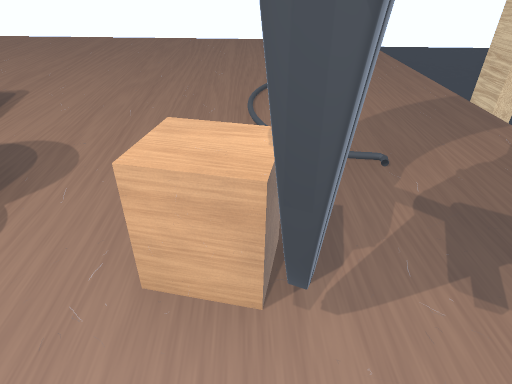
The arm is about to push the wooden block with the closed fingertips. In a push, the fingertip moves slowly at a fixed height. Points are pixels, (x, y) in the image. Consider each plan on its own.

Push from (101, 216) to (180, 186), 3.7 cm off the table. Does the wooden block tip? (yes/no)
no

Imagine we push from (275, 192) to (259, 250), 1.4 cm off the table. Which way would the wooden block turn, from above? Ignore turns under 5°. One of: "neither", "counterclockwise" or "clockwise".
clockwise

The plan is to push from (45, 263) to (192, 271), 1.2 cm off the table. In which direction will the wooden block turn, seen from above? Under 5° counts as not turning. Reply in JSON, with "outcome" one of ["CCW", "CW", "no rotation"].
{"outcome": "CCW"}

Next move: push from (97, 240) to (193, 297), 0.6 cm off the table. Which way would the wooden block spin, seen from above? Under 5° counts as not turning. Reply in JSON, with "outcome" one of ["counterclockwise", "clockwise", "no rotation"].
{"outcome": "counterclockwise"}

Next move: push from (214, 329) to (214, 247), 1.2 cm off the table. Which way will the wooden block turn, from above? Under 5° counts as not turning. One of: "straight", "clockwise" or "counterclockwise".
straight
